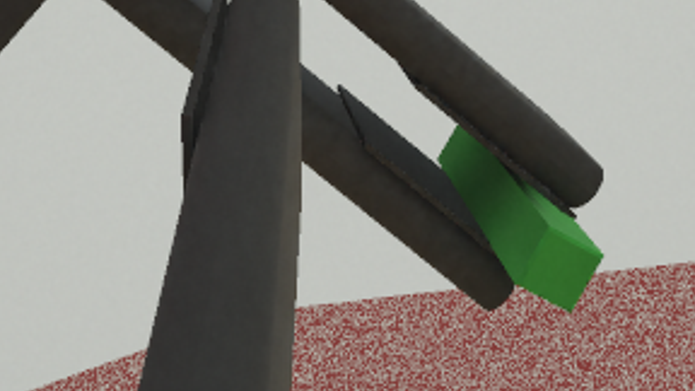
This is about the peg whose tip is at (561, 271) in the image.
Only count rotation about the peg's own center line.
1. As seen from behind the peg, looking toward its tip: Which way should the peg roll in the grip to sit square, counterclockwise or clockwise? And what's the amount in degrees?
counterclockwise, 10.6°
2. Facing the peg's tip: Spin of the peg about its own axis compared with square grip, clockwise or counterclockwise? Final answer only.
counterclockwise
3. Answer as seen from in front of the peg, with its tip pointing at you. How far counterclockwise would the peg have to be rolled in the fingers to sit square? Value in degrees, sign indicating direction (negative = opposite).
-10.6
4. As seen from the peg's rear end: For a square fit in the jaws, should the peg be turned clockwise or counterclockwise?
counterclockwise
